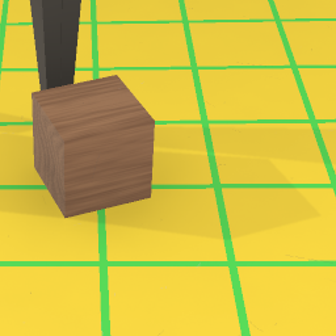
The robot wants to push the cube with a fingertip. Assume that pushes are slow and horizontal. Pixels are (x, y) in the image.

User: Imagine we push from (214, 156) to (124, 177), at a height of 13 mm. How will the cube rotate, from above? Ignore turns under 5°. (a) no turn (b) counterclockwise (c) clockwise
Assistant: c
